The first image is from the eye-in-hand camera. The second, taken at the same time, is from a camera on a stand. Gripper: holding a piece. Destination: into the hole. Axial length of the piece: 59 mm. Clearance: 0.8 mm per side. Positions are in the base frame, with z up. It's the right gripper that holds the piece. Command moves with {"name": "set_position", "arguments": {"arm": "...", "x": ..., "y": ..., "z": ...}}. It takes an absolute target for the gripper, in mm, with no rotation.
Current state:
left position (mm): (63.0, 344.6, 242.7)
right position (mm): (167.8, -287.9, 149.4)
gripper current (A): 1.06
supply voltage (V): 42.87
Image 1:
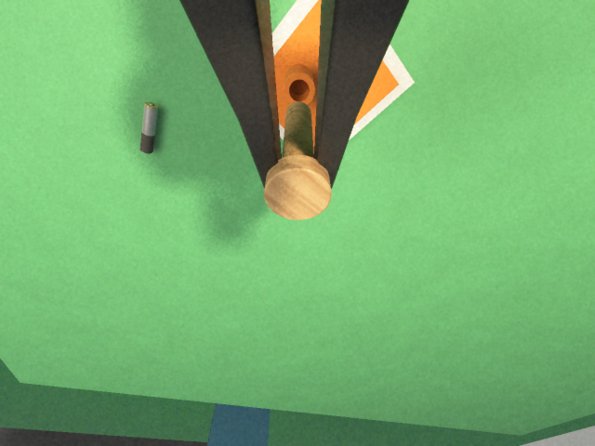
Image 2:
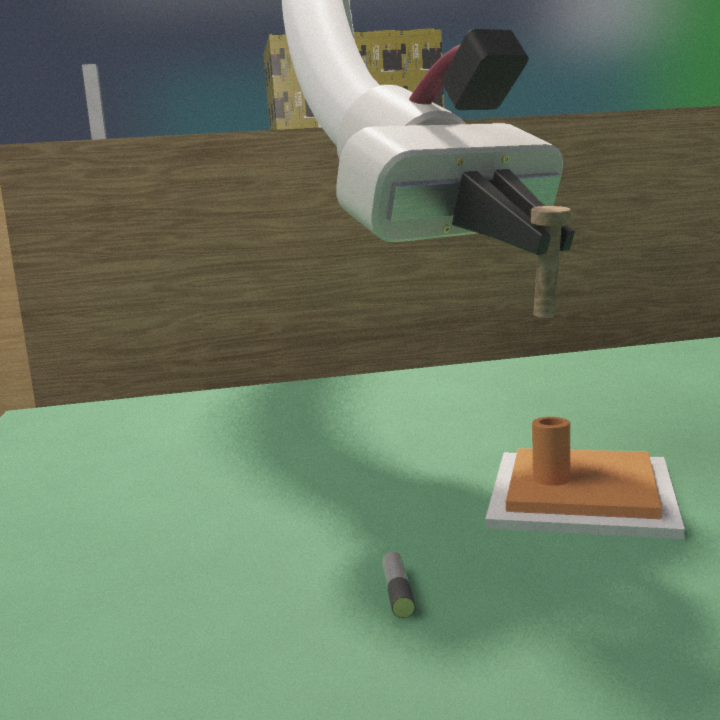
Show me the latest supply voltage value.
42.87 V
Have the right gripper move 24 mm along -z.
{"name": "set_position", "arguments": {"arm": "right", "x": 167.8, "y": -287.9, "z": 125.4}}
